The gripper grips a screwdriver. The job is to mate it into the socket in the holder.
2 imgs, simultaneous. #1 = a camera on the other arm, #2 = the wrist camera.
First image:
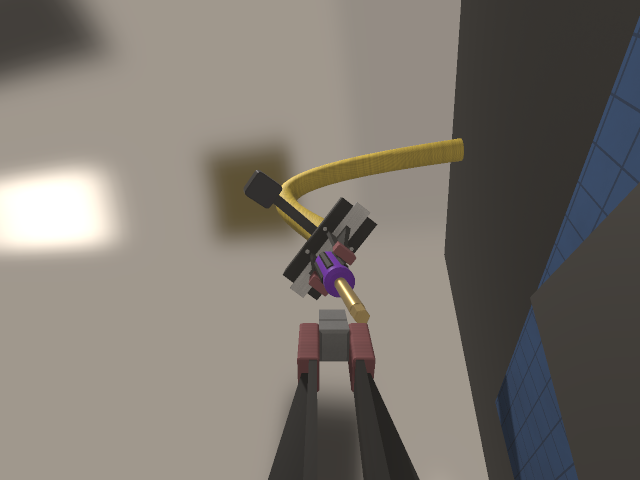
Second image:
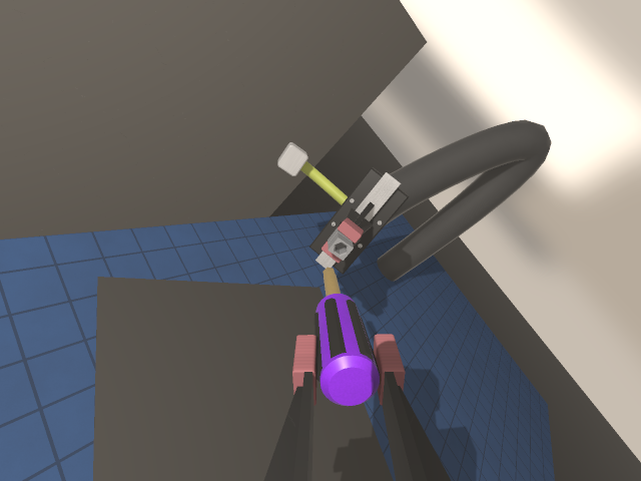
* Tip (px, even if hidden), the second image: (328, 272)

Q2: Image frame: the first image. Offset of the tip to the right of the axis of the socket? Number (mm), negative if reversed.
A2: 16.4

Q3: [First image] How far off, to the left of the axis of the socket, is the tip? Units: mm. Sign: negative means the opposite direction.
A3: -16.4
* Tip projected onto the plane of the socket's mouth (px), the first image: (365, 326)
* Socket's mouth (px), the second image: (340, 249)
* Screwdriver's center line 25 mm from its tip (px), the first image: (351, 300)
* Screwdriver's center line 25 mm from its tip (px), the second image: (331, 285)

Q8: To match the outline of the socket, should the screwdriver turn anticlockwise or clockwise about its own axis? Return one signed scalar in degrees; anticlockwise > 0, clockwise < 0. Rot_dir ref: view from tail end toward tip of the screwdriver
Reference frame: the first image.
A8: -22

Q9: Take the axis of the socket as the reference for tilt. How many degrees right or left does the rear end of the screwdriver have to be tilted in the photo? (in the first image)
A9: 7° right.

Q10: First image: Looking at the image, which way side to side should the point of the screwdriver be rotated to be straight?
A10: Left

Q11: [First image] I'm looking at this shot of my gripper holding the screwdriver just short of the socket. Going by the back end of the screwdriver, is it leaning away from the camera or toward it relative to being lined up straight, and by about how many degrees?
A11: Toward the camera, 2°
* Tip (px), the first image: (362, 317)

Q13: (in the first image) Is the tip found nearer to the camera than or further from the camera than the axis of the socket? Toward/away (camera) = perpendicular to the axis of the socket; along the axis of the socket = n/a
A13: Further
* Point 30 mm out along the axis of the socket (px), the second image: (342, 266)
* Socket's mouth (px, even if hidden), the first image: (331, 323)
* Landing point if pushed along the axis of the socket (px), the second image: (328, 266)
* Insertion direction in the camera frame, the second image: [0.03, -0.36, 0.93]

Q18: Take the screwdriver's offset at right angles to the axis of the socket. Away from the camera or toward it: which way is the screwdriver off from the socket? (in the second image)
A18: away

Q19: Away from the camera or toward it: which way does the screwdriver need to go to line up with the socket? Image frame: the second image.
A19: toward
